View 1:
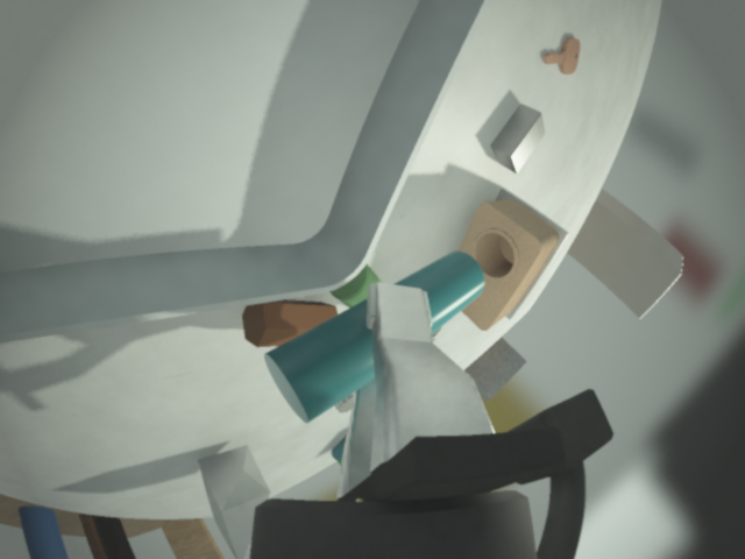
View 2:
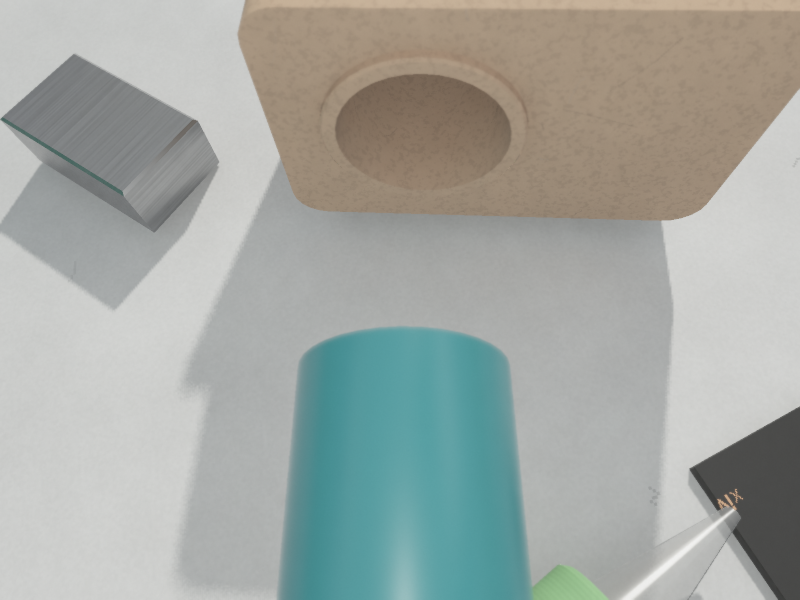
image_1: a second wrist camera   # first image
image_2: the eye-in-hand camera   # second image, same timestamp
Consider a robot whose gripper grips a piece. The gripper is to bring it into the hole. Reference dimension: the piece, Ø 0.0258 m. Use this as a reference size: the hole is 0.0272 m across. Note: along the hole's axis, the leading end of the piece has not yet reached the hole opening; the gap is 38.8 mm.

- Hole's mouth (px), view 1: [494, 255]
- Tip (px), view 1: [461, 276]
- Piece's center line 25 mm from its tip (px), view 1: [430, 297]
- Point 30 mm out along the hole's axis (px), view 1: [465, 267]
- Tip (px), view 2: [403, 373]
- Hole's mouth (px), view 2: [422, 140]
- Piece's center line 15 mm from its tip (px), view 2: [404, 500]
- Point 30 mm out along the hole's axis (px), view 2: [413, 319]
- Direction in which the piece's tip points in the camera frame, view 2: [0.00, -0.87, 0.49]
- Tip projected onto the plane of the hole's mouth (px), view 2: [418, 123]
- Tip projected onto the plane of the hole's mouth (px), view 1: [499, 258]
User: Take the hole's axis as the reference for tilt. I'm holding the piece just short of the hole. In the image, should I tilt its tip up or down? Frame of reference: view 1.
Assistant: Down
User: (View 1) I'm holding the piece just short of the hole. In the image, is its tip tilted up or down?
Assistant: Up
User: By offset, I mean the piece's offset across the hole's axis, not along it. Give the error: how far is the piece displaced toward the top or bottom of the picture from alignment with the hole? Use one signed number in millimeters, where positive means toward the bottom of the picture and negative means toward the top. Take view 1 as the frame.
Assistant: +3 mm
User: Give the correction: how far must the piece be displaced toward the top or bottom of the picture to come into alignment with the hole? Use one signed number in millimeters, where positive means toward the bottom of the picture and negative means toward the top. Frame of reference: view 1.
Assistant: -3 mm
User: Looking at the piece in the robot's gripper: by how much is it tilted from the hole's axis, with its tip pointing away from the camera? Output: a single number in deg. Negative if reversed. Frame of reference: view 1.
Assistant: 0
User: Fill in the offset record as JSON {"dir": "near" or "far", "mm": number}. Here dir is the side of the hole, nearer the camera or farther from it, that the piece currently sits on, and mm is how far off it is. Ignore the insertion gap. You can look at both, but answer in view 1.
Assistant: {"dir": "near", "mm": 3}
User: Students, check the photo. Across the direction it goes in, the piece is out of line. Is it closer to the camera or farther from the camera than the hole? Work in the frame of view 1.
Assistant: Closer
